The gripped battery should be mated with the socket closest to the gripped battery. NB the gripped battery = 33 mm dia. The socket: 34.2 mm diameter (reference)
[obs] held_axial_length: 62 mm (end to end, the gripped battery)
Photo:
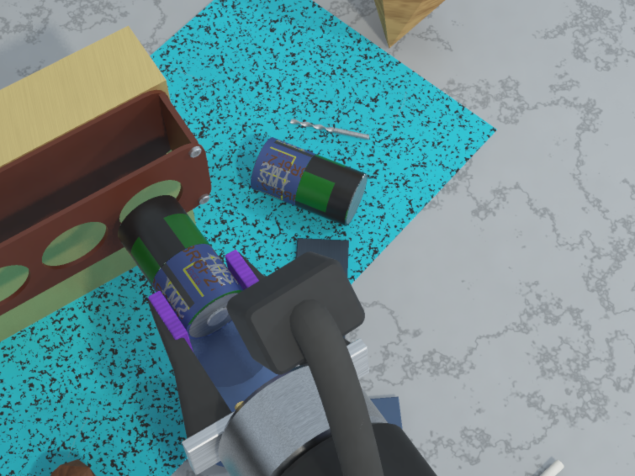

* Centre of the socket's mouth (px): x=151, y=204
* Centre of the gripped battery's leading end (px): x=147, y=219
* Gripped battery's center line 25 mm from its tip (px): x=175, y=257
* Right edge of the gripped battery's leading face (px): x=176, y=199
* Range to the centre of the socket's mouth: 56.9 cm
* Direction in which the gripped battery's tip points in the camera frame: [-0.56, -0.70, 0.44]
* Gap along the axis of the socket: 0.59 cm
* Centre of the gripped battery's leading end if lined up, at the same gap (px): x=157, y=213
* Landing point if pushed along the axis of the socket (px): x=141, y=209
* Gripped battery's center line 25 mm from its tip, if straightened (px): x=173, y=259
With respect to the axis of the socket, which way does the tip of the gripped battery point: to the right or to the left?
Left
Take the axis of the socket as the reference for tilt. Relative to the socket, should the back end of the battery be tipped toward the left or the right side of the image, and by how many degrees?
Toward the left side, 3 degrees
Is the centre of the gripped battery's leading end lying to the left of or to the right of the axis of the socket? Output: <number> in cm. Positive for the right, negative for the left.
-0.53
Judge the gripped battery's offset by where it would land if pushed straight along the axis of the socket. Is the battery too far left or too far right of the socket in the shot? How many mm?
Left, 5.3 mm
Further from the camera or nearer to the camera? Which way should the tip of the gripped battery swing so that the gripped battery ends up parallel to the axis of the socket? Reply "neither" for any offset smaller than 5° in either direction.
neither
